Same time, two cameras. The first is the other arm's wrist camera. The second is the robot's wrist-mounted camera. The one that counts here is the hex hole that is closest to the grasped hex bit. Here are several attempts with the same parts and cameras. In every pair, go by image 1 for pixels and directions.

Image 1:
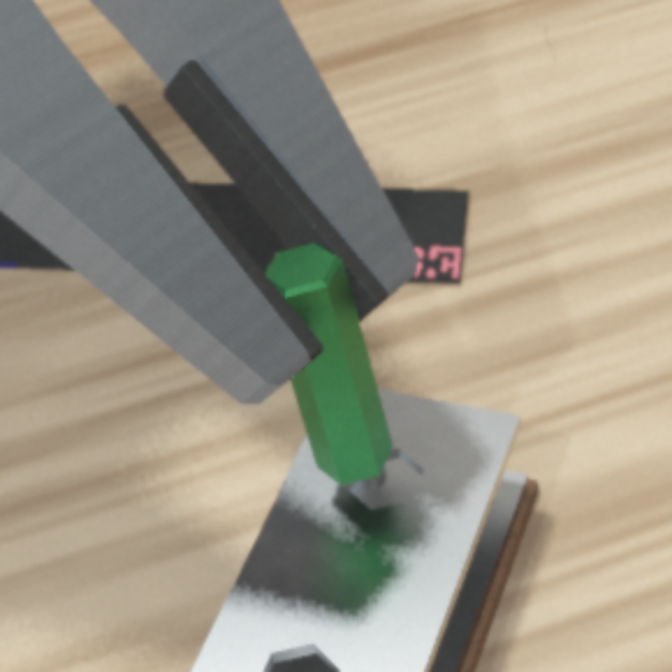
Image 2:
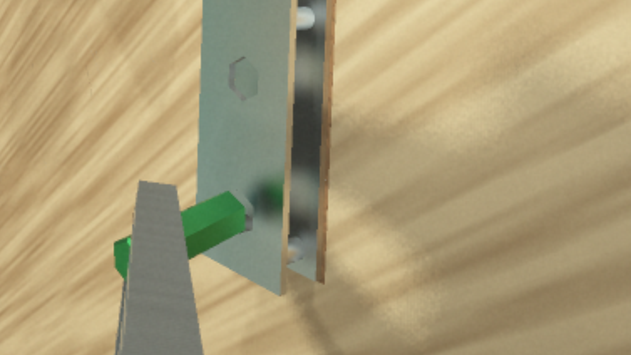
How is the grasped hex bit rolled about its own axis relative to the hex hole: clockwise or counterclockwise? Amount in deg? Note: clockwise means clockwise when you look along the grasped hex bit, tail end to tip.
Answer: 0°

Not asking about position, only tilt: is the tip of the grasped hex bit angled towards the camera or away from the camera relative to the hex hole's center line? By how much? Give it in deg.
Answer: Towards, 7°

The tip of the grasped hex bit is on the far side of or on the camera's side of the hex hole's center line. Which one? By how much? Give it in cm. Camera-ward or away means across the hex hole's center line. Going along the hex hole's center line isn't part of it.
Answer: 0.0 cm

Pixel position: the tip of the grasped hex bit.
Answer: (356, 460)

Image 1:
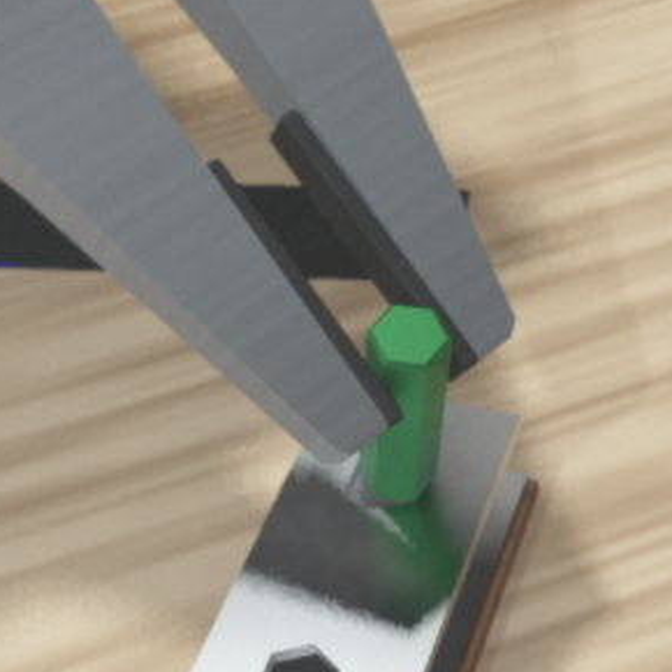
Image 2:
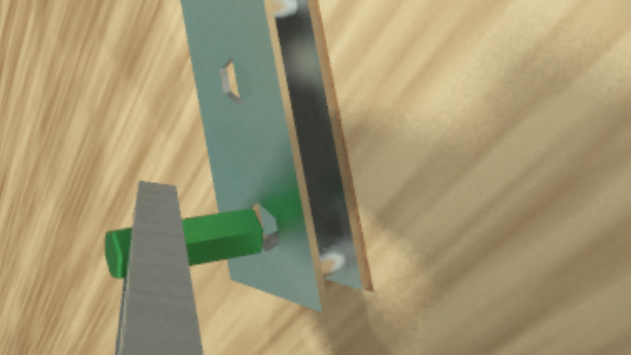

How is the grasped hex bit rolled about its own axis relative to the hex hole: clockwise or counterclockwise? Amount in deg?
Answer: Clockwise, 17°

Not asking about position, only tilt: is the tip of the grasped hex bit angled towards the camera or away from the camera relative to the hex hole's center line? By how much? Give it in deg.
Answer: Away, 12°

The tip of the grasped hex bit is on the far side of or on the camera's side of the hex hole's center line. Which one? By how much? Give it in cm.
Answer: 0.0 cm

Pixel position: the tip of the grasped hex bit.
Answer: (397, 471)

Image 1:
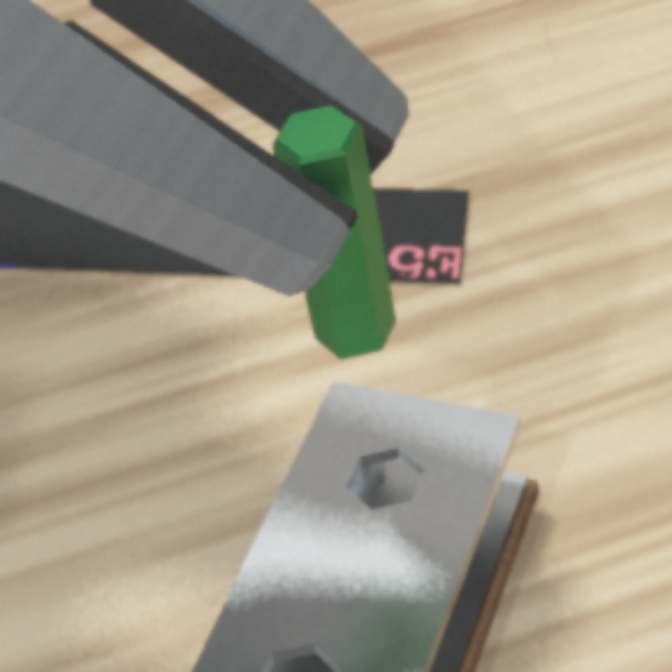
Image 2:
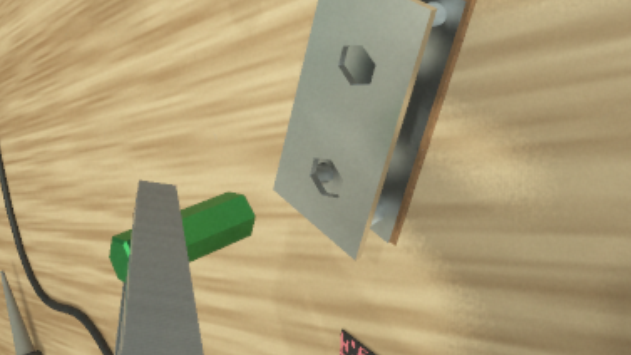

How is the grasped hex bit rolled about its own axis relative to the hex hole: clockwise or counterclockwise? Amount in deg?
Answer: 0°

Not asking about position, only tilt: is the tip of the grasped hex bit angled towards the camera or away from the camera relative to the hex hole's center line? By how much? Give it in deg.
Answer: 0°

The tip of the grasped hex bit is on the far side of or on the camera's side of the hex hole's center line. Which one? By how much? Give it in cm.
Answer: 0.0 cm

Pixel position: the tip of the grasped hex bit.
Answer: (356, 333)

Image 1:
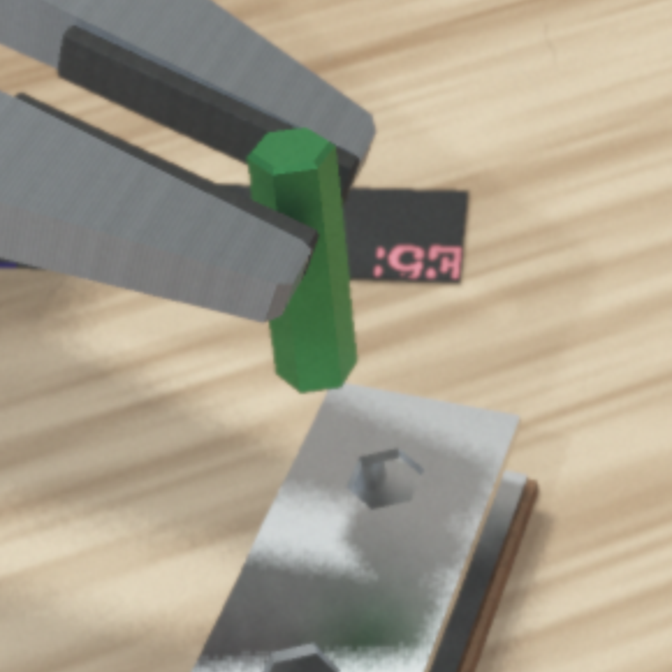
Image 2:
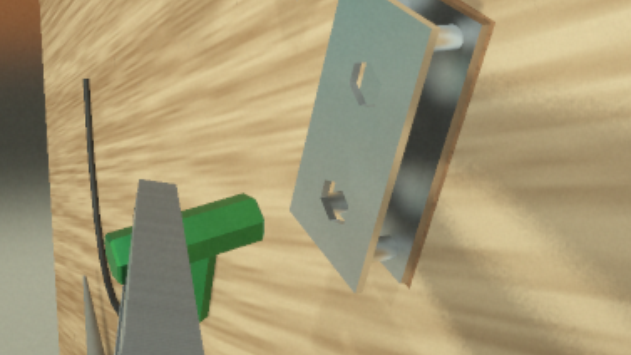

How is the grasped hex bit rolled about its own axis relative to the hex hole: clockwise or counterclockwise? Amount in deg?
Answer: Clockwise, 1°

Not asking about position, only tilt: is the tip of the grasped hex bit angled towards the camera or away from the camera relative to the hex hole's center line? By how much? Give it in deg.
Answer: Towards, 8°

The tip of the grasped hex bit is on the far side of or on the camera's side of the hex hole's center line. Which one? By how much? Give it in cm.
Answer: Camera's side, 0.1 cm

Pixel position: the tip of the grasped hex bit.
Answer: (317, 371)
